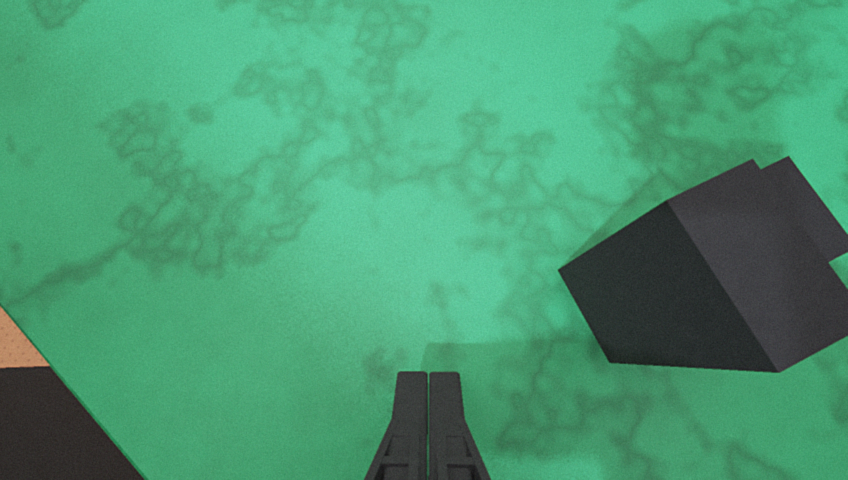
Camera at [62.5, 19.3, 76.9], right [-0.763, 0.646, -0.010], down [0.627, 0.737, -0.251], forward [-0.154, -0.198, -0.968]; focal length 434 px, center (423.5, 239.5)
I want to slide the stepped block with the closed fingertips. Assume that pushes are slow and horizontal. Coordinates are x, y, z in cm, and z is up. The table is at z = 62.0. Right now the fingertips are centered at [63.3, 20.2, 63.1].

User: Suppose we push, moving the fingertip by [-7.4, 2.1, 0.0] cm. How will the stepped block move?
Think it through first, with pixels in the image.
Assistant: The push goes from [428, 394] to [650, 288].
In the image, it goes mostly right.
The center of mass is at [691, 267]. Projected to the push's height, it's at [668, 275].
The push's line passes through the center of mass.
Pushing right, through the center of mass, slides it with almost no turn.
Answer: It slides along with almost no turn.
